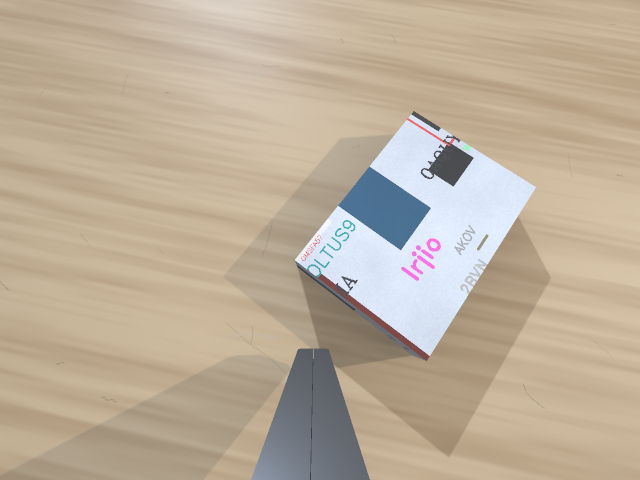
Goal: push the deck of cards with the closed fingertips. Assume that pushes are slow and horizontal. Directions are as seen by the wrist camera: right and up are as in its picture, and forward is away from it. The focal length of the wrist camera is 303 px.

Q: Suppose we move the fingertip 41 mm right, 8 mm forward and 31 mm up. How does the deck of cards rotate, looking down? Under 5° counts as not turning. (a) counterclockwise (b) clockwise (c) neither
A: a
